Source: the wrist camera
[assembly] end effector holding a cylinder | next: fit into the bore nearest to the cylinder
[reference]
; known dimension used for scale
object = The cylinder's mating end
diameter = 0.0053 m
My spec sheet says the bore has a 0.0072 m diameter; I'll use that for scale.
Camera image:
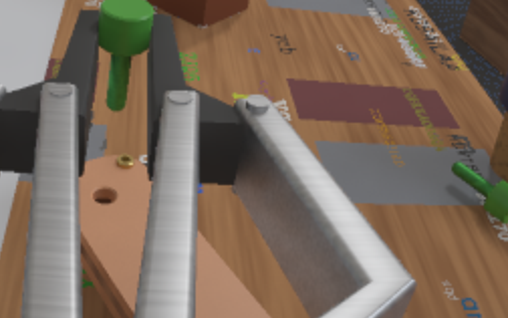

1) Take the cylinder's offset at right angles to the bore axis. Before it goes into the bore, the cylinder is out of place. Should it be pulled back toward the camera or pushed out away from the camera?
Pushed out

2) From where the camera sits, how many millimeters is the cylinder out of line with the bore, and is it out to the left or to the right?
1 mm, to the right

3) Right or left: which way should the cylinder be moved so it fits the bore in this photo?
left
